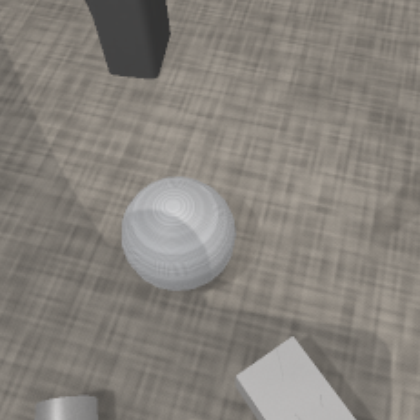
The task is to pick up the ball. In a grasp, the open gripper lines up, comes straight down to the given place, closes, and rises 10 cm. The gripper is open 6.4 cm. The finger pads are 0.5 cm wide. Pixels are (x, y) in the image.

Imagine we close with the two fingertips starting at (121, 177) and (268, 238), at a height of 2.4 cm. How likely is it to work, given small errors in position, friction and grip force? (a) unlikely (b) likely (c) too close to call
c
